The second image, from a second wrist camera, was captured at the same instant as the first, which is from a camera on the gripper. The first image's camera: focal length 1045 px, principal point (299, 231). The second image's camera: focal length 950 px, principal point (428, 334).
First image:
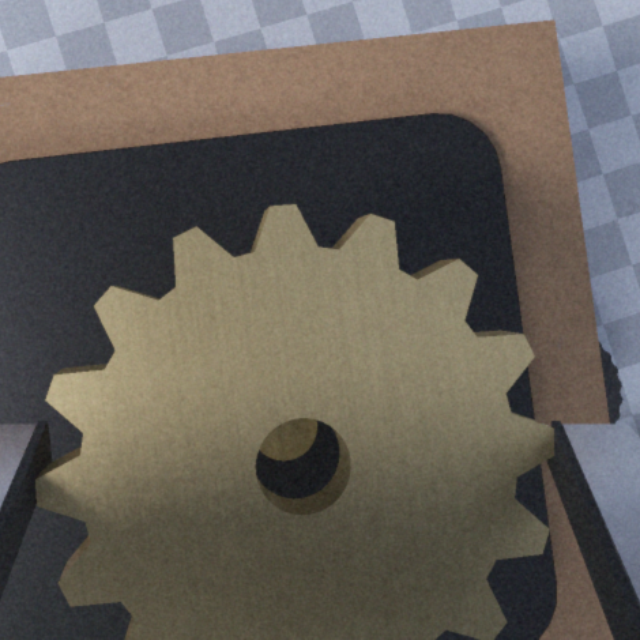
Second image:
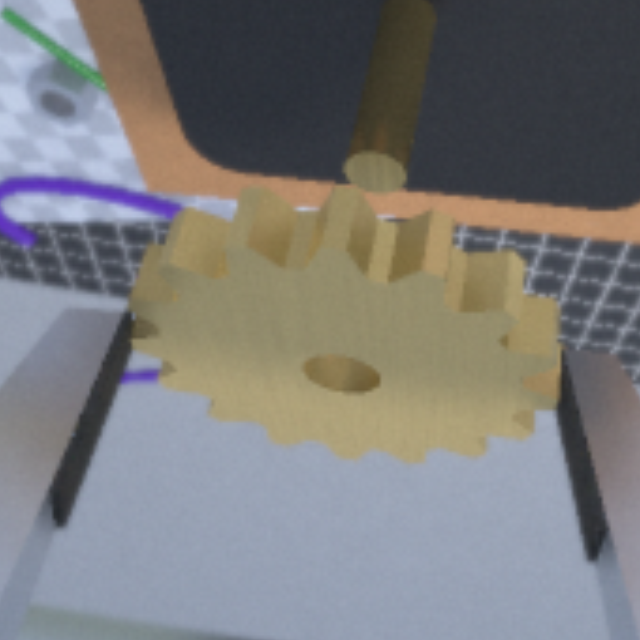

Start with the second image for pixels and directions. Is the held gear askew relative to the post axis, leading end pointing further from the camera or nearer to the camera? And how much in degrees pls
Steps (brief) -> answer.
If it were straight, the held gear would be seen about 60° from end-on
It's seen about 60° from end-on
Its rear end leans 60 - 60 = 0°
Answer: 0 degrees

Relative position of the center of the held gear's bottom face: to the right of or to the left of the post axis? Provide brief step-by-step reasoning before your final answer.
Leading end at (352, 320), post at (375, 173)
Gap along the axis ≈ 23.5 mm
Pushed straight on, it lands at (382, 177)
Its miss has a component of 7.5 px to the right
Scale that way ≈ 7.26 px/mm
Offset = 7.5 / 7.26 = 1.0 mm
Answer: right
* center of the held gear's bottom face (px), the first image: (295, 453)
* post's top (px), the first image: (284, 427)
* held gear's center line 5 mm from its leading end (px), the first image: (300, 461)
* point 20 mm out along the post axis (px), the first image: (301, 452)
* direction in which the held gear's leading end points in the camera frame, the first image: [-0.11, 0.04, 0.99]
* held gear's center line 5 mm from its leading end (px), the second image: (345, 355)
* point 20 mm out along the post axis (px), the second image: (350, 294)
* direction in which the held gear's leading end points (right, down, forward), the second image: [0.13, -0.85, 0.51]
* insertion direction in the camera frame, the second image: [0.13, -0.85, 0.51]
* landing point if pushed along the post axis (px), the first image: (276, 423)
